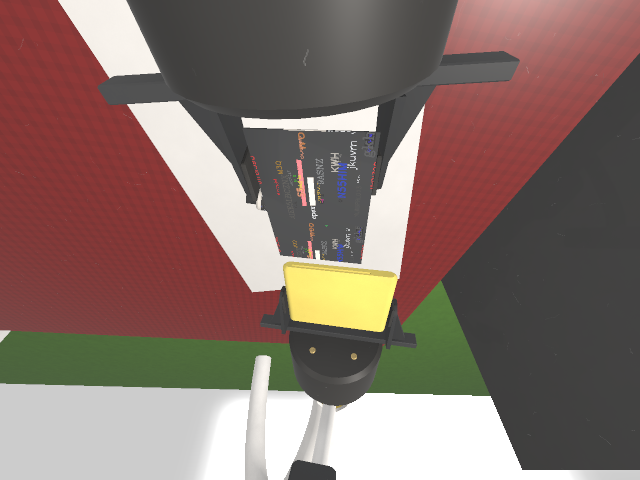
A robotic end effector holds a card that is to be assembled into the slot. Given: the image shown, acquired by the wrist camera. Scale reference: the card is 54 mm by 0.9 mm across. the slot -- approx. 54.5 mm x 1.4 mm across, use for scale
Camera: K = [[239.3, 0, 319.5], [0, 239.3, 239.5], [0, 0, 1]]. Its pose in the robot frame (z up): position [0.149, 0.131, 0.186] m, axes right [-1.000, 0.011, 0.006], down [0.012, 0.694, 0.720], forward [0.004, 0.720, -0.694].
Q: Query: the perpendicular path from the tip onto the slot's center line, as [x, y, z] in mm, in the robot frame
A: [-7.0, 0.1, -0.9]
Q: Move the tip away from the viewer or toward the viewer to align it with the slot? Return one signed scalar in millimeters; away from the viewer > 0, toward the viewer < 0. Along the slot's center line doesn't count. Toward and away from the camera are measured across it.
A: +1.1
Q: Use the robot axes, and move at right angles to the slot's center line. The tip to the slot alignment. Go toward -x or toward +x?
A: -x
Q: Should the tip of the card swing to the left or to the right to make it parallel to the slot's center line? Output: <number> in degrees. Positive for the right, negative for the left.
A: -2
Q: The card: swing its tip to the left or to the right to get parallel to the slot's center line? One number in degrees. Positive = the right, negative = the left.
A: -2
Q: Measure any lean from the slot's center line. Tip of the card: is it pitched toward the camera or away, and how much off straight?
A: Away, 13°
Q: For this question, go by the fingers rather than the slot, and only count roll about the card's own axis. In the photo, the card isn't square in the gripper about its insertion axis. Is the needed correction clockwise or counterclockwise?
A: Counterclockwise
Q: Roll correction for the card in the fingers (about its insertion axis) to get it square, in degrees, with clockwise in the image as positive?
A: -10°
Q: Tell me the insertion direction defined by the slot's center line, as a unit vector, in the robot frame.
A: [0.00, 0.99, 0.15]
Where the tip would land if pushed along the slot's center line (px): (320, 270)
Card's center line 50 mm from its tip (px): (314, 201)
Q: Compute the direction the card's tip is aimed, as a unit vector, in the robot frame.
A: [-0.04, 1.00, -0.07]
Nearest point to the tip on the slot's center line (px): (330, 258)
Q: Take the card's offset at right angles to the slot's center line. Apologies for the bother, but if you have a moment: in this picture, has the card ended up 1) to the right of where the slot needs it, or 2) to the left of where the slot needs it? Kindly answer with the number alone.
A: 2
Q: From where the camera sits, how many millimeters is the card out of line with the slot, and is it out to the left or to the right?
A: 6.9 mm, to the left
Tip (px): (319, 259)
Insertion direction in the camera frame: [0.01, 0.79, 0.61]
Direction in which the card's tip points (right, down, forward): [0.05, 0.64, 0.77]
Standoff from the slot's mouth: 10.1 mm
